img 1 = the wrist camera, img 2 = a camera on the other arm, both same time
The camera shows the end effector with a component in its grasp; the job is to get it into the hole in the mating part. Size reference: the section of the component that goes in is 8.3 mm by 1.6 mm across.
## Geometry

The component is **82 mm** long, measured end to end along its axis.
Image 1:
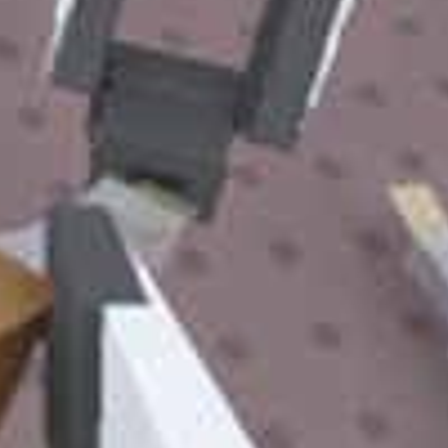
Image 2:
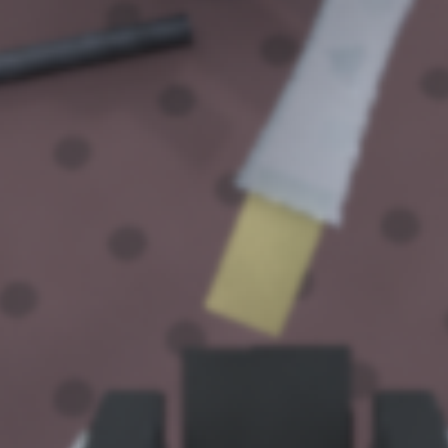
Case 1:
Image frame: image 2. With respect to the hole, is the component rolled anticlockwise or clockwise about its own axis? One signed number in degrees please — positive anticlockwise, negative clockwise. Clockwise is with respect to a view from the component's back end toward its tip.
-6

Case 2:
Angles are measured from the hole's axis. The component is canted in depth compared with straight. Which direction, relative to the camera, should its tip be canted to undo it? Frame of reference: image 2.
Toward the camera

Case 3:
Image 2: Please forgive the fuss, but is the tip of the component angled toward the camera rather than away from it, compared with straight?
No

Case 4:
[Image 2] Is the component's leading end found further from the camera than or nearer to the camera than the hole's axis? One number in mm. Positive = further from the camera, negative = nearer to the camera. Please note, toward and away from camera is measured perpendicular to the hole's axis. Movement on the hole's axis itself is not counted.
0.0

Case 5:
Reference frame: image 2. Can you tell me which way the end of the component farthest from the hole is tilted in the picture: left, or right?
Right

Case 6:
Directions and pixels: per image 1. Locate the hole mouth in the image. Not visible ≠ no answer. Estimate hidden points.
x=155, y=181

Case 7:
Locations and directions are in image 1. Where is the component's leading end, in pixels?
x=170, y=201

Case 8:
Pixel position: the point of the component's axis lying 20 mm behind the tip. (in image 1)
x=110, y=234

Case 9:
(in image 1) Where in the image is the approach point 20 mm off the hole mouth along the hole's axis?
x=144, y=274

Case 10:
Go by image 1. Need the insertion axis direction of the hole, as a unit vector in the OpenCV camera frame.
[0.19, -0.56, 0.81]

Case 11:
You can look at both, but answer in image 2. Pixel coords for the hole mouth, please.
x=264, y=356

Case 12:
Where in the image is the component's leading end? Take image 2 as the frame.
x=242, y=322

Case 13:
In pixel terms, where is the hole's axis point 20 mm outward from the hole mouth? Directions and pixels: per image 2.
x=261, y=172

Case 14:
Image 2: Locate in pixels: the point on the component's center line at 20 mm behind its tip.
x=313, y=142

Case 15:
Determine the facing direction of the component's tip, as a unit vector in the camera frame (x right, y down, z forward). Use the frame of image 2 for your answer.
[-0.37, 0.93, 0.06]

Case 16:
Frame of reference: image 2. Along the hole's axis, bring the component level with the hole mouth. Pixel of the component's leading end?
x=242, y=356

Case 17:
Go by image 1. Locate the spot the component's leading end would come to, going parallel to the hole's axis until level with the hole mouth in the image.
x=172, y=185

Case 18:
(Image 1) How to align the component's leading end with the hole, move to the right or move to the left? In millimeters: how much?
Left, 2.2 mm

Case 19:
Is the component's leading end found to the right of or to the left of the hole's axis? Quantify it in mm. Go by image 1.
Right, 2.2 mm
